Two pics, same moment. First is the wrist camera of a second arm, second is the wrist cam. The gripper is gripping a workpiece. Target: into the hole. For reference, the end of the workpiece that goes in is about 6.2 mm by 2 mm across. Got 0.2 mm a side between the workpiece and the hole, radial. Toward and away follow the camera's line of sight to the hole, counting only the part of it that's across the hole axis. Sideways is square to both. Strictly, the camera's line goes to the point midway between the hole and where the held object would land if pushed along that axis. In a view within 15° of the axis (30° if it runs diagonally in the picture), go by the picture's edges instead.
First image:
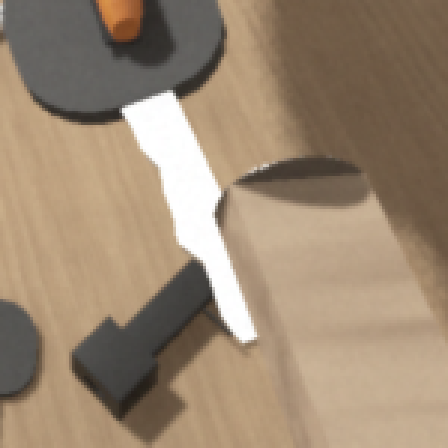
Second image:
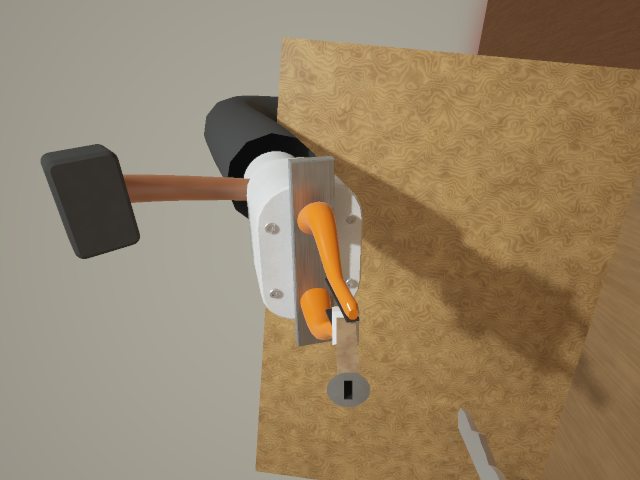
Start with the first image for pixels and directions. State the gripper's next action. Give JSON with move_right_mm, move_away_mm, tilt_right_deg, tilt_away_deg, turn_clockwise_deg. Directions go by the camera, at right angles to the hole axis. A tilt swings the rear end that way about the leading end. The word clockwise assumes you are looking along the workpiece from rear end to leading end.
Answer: {"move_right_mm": 7.2, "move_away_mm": -30.3, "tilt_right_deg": 5, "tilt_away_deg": 0, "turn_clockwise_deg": -19}
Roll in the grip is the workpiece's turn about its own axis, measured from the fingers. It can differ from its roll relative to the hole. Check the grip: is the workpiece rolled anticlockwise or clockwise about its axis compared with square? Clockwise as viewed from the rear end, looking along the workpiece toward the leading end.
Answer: clockwise
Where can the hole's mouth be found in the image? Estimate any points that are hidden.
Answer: [289, 202]
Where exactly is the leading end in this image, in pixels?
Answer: [253, 342]
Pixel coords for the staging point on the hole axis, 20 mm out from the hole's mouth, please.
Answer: [207, 5]
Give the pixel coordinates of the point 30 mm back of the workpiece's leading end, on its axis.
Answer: [141, 92]
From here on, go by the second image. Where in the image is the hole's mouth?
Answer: [348, 390]
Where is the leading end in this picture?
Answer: [462, 411]
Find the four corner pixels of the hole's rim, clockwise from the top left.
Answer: [344, 380], [352, 380], [352, 399], [344, 399]
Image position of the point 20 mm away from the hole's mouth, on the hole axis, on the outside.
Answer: [351, 449]
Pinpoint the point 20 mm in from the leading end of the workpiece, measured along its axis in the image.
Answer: [490, 471]
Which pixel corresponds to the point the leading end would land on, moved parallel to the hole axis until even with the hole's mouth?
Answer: [458, 401]
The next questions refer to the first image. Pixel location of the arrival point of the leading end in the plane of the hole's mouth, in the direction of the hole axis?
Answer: [267, 383]
